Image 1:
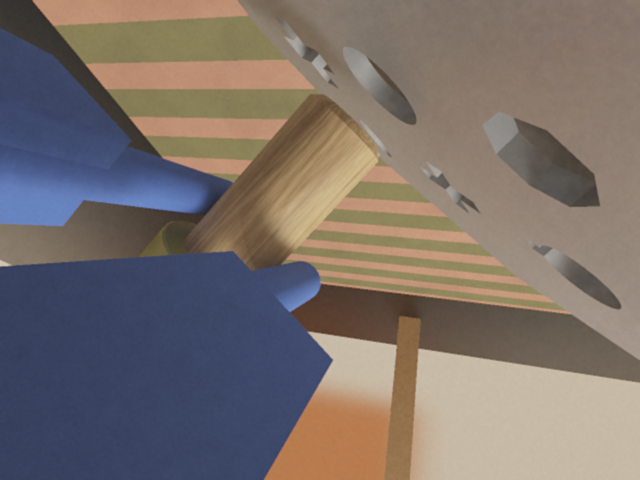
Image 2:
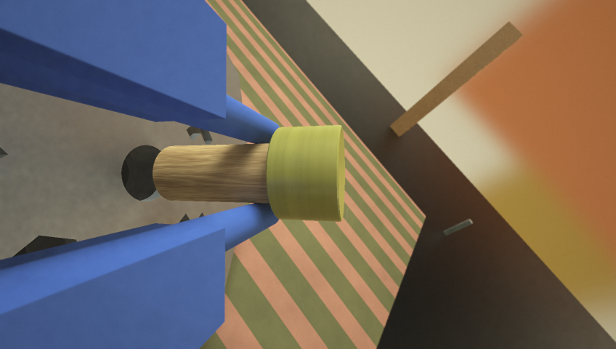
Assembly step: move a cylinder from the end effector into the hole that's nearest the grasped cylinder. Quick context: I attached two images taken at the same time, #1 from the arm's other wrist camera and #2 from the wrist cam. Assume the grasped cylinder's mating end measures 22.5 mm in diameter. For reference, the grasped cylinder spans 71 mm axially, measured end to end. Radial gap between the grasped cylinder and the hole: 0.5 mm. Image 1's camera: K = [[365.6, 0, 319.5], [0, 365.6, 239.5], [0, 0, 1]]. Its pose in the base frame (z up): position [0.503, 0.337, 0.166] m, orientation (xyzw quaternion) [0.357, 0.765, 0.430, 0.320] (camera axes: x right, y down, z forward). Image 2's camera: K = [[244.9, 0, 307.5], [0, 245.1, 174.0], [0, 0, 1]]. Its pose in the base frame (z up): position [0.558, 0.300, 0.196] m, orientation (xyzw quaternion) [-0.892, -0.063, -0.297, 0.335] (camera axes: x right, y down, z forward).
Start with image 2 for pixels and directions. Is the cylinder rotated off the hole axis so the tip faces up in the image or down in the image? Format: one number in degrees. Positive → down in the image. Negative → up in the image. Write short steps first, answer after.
Tip at (170,173)
50 mm back along its center line: (286,173)
If it were straight, that would be at (285,174)
The difference has a component of 1.0 px up in the image
At about 2.69 px/mm, that's 1.0 / 2.69 = 0.4 mm
Its back end leans asin(0.4 / 50) = 0° that way
So: 0
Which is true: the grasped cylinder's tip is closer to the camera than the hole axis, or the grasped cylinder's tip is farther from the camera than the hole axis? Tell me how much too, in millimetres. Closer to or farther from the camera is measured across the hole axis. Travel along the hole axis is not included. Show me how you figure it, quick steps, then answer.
Image 2: tip at (170,173), hole at (148,173)
Image 1: tip at (350,122), hole at (379,88)
Let g be the gap along the axis, d the offset away from image 2's camera, and s the offset downward in image 2
s ≈ 0.0 mm
In image 2 it looks 7.8 mm out along the axis: 0.69 g + 0.72 d = 7.8
In image 1 it looks 9.9 mm out along the axis: 0.97 g + 0.22 d + 0.07 s = 9.9
Solving: g = 9.9 mm, d = 1.3 mm
So: 1.3 mm farther
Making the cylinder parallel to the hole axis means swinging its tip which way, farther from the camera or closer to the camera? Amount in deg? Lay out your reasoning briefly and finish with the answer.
If it were straight, the cylinder would be seen about 48° from end-on
It's seen about 49° from end-on
Its back end leans 49 - 48 = 1° farther from the camera, so its tip points closer to the camera
So: 1° farther
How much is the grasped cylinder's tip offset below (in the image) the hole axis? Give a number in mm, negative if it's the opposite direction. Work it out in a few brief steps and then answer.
Tip at (170,173), hole at (148,173)
Gap along the axis ≈ 9.9 mm
Pushed straight in, it lands at (151,173)
Its miss has a component of 0.1 px up in the image
Scale that way ≈ 2.37 px/mm
Offset = 0.1 / 2.37 = 0.0 mm
So: 0.0
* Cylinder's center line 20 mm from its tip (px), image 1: (294,184)
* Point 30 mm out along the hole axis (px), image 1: (291,183)
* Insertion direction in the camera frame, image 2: [-0.97, -0.01, 0.23]
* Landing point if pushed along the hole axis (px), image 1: (379,90)
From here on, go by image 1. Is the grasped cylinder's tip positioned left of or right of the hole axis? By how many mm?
0.4 mm right
